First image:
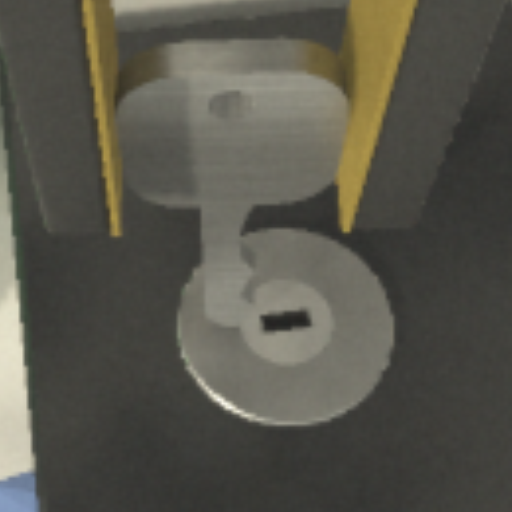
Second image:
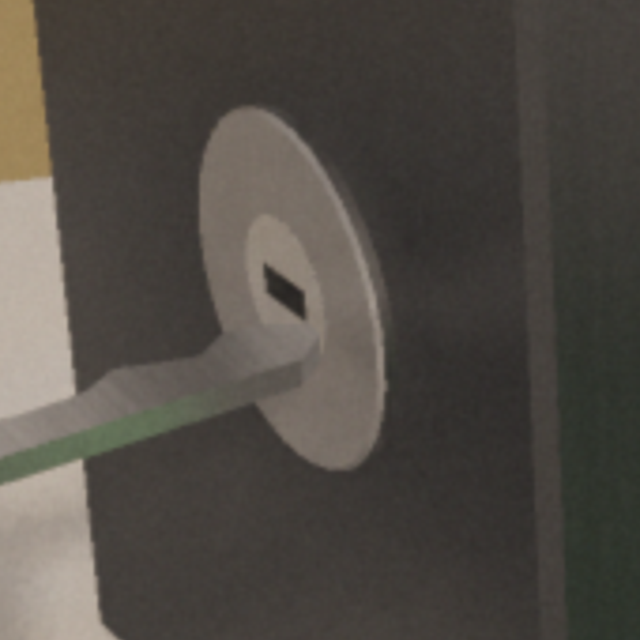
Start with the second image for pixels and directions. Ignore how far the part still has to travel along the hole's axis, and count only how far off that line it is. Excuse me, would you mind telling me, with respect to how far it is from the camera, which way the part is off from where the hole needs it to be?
Too near the camera
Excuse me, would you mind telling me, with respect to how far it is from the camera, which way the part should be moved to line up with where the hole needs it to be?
Farther from the camera
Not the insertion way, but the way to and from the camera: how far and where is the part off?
6.1 mm too close to the camera
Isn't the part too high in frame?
No
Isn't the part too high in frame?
No
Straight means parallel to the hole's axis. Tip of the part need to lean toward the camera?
Yes
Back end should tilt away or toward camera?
away
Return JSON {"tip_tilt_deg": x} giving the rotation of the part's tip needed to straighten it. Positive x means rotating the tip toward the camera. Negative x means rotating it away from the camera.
{"tip_tilt_deg": 2}
